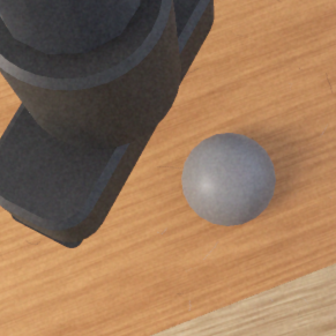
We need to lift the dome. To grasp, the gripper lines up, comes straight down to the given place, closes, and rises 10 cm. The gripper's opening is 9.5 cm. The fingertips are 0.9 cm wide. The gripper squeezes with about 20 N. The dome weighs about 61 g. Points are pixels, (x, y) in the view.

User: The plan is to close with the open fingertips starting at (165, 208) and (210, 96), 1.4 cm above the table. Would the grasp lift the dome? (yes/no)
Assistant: no
